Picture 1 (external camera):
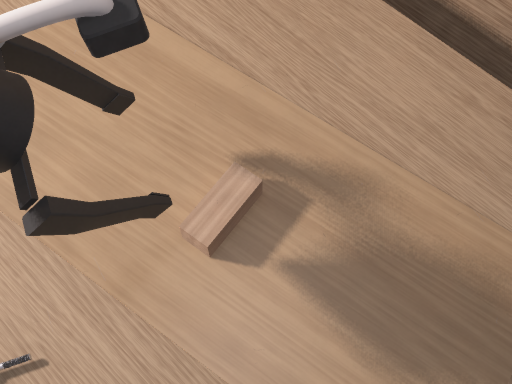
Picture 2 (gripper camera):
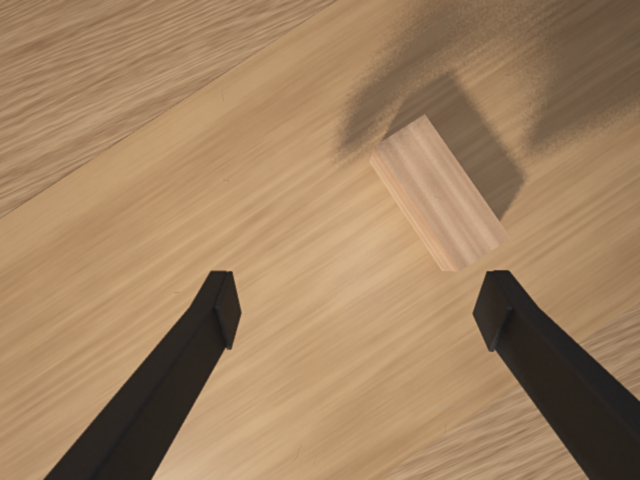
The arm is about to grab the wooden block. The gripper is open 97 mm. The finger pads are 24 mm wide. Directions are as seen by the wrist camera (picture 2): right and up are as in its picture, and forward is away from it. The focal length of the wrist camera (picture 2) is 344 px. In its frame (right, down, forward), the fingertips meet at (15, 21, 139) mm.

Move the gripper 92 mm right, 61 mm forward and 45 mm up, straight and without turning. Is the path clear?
No

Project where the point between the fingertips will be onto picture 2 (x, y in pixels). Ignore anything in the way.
(504, 198)

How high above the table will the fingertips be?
10 mm

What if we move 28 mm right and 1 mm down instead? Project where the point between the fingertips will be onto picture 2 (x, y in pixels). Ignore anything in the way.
(427, 294)

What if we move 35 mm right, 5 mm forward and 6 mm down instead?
(439, 306)
